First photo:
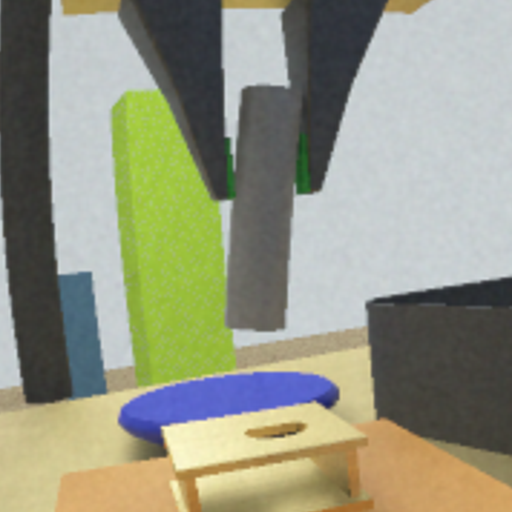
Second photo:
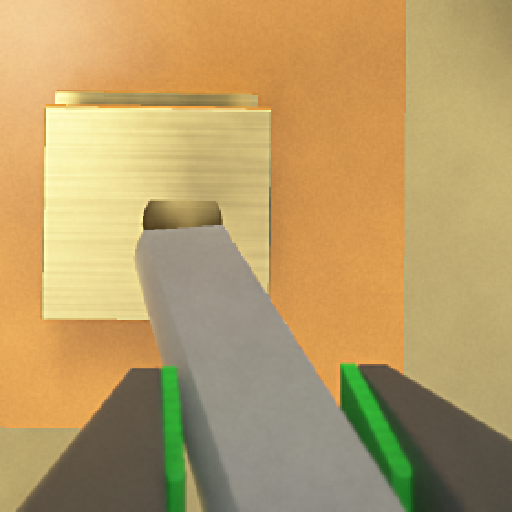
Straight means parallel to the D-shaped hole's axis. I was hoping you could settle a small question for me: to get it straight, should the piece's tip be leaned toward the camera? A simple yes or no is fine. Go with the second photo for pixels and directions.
No
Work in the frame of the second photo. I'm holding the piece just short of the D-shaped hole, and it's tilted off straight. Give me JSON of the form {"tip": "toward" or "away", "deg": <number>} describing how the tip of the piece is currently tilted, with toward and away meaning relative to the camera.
{"tip": "toward", "deg": 3}
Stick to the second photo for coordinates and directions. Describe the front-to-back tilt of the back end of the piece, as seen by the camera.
Leaning away from the camera
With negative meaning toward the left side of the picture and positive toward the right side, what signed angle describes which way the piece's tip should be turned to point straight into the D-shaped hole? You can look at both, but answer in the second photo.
+8°
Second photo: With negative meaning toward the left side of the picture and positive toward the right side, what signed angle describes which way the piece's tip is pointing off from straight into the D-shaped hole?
-8°
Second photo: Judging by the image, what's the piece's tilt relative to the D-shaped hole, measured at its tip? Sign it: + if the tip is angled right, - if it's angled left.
-8°
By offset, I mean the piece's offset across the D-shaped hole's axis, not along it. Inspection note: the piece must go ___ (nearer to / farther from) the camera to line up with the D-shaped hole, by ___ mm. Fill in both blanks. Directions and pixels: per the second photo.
Farther from, 6 mm
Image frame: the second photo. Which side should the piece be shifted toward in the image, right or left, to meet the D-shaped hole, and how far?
Right, 1 mm
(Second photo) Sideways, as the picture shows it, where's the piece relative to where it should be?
Too far left
